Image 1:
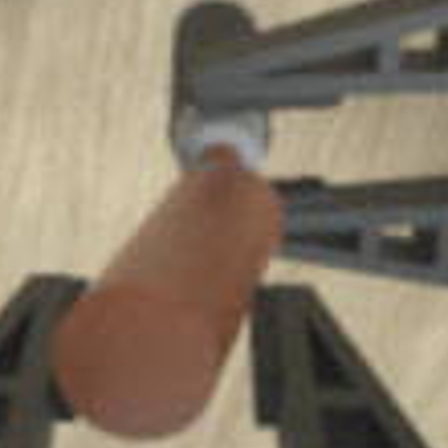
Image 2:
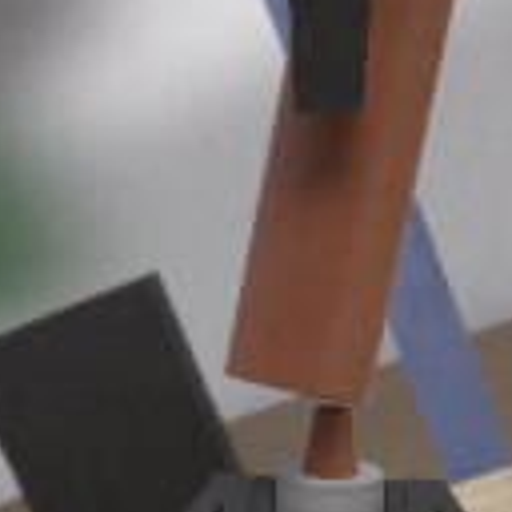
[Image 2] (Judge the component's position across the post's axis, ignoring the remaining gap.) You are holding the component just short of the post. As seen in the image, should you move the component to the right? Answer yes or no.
Yes
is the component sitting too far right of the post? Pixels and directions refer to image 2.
no
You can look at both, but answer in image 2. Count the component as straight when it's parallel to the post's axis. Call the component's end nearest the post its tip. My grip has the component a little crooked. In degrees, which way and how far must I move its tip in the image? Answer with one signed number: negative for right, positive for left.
-11°
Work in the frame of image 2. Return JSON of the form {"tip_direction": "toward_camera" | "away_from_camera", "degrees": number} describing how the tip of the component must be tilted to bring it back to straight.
{"tip_direction": "away_from_camera", "degrees": 10}
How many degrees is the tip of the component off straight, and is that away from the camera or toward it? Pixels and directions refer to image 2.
10°, toward the camera
